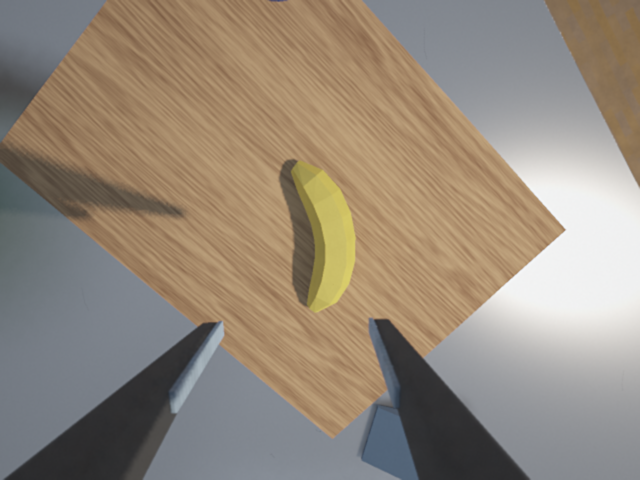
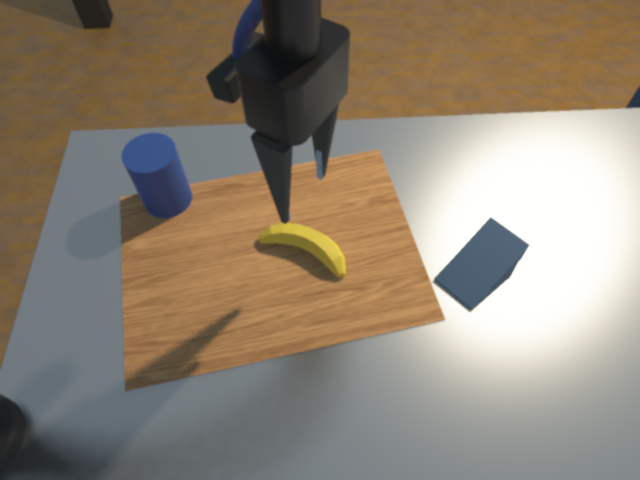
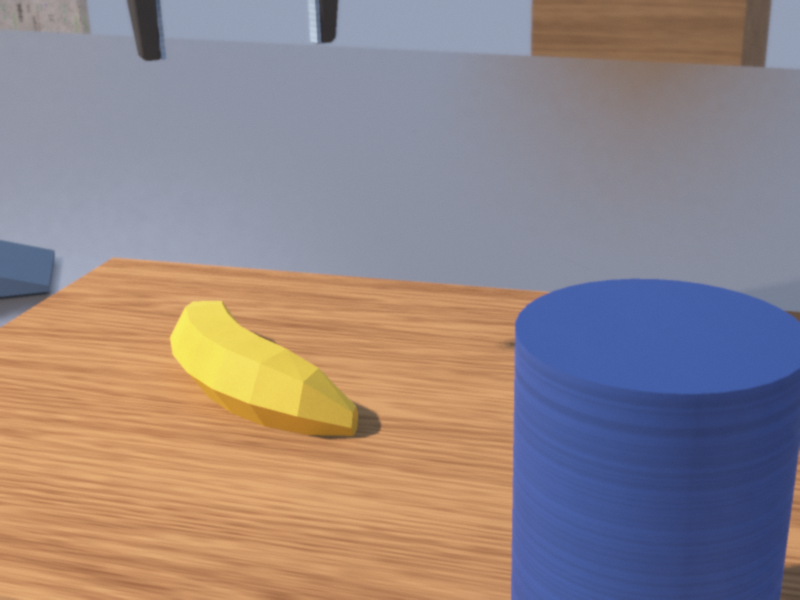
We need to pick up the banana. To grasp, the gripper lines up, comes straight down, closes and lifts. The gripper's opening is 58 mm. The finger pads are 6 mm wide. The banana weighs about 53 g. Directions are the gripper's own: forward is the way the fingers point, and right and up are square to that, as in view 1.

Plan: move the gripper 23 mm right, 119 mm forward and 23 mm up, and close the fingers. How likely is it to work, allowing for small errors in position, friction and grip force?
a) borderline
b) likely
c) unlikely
b

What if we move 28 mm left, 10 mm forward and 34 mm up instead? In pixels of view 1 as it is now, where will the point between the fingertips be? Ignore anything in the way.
[227, 240]
